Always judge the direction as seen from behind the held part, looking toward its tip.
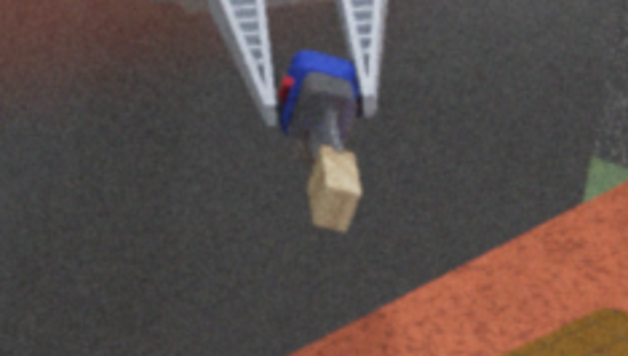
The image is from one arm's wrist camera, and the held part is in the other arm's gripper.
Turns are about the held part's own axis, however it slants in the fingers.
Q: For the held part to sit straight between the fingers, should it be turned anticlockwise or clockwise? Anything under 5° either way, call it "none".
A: clockwise
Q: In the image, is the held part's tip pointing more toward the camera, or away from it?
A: toward
